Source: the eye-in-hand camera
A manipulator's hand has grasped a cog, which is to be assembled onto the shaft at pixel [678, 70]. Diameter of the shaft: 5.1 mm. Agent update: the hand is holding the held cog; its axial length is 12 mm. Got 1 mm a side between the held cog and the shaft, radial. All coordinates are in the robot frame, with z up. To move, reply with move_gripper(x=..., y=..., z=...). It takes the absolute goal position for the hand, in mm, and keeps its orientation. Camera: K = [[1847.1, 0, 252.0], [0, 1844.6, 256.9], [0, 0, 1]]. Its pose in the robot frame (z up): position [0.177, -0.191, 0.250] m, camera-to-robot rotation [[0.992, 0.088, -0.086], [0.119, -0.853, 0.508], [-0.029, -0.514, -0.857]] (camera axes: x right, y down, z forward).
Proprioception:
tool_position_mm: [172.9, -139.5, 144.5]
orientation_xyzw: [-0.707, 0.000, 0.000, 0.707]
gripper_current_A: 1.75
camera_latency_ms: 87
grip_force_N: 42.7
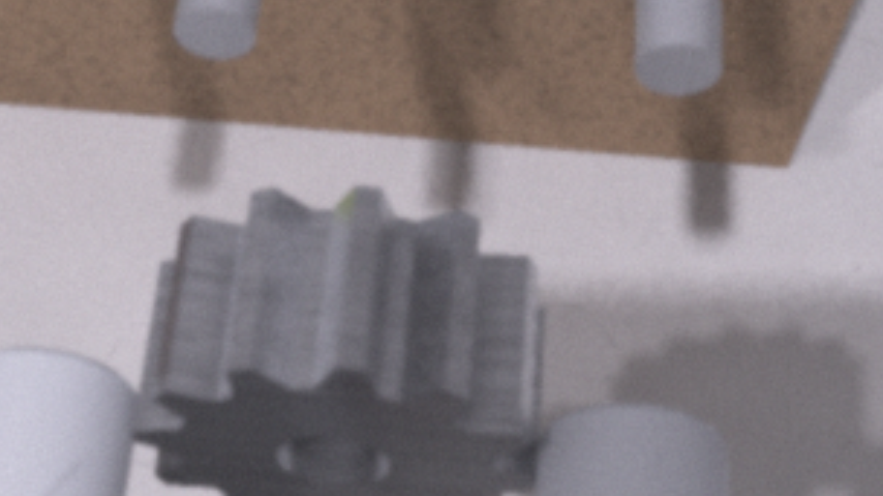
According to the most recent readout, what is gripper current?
1.75 A

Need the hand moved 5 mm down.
move_gripper(x=172.9, y=-139.5, z=139.5)
